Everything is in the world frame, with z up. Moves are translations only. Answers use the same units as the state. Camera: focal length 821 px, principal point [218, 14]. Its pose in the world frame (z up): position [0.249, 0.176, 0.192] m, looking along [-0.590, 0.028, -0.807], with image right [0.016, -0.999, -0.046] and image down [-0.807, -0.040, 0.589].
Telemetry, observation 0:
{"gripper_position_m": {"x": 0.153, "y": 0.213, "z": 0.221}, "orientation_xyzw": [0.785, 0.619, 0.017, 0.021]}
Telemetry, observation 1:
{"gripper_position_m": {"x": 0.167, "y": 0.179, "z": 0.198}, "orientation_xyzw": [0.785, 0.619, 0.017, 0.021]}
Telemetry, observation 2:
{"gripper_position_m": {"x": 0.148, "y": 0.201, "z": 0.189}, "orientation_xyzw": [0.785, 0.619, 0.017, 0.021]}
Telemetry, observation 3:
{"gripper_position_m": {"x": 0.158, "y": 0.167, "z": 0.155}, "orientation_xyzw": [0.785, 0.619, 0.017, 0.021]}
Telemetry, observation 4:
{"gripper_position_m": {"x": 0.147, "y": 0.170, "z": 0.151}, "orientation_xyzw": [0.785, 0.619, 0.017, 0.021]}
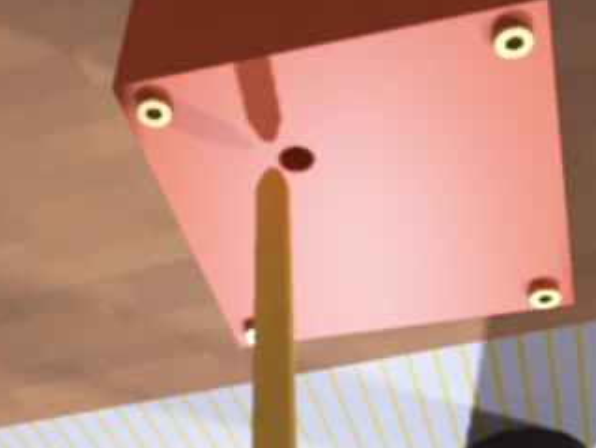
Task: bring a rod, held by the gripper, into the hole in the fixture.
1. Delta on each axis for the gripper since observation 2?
{"x": -0.001, "y": -0.031, "z": -0.038}
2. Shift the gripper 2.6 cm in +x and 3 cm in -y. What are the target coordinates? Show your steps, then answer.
Now at {"x": 0.147, "y": 0.170, "z": 0.151}
Move by {"x": 0.026, "y": -0.030, "z": 0.000}
x: 0.147 + 0.026 = 0.173
y: 0.170 - 0.030 = 0.140
z: 0.151 + 0.000 = 0.151
So: {"x": 0.173, "y": 0.140, "z": 0.151}
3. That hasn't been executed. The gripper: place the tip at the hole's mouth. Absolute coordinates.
{"x": 0.146, "y": 0.166, "z": 0.147}
